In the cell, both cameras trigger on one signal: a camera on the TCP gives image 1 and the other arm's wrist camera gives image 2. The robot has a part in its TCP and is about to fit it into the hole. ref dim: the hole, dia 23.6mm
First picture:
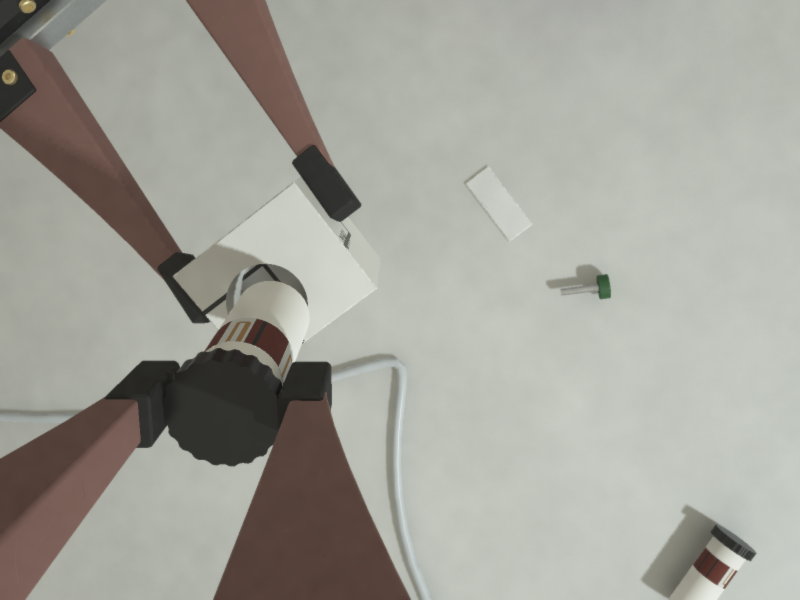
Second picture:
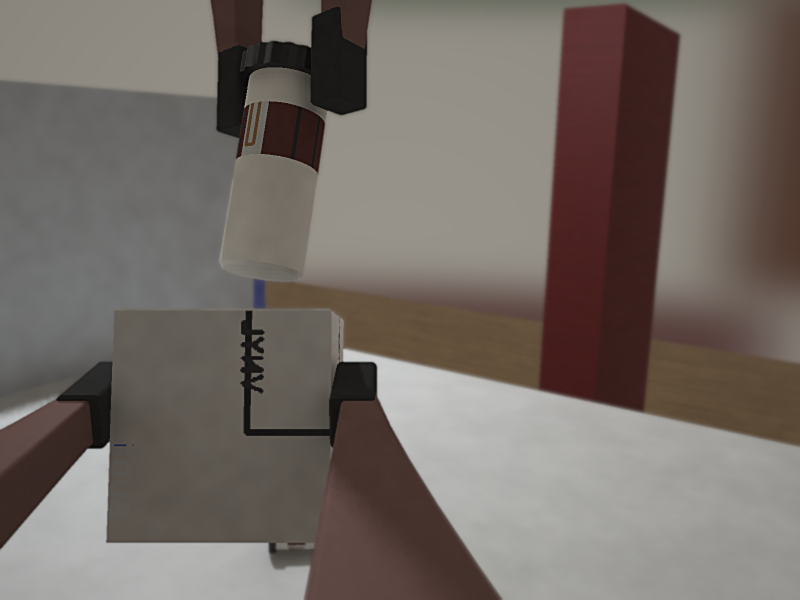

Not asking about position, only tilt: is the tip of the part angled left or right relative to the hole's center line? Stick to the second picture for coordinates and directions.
Left
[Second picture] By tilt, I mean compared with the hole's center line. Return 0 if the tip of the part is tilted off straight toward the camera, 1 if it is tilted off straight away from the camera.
0
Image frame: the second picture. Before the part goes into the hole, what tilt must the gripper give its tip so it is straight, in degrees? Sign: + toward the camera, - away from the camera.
-3°
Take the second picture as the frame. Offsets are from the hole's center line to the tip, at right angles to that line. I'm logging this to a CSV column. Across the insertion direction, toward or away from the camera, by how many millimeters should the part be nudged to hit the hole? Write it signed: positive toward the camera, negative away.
2.7
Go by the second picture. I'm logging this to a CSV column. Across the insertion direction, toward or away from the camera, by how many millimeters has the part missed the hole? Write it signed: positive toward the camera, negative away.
-2.7
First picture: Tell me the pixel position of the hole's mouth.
(266, 303)
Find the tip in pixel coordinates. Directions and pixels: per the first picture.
(273, 314)
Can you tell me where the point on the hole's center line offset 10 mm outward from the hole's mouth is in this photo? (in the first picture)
(260, 312)
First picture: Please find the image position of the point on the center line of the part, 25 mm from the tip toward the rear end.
(252, 354)
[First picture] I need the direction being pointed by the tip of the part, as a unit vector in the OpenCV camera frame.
[0.05, -0.36, 0.93]
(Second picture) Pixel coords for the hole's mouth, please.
(269, 315)
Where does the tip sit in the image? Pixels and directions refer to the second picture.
(260, 273)
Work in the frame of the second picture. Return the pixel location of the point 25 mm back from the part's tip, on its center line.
(276, 174)
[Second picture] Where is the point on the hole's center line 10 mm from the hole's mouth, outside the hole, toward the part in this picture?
(270, 273)
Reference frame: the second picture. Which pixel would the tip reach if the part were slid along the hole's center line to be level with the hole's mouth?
(260, 315)
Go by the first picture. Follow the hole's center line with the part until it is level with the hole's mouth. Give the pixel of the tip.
(279, 304)
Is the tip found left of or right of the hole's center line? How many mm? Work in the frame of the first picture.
3.5 mm right
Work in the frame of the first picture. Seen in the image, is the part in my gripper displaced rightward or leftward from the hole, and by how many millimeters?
Rightward, 3.5 mm
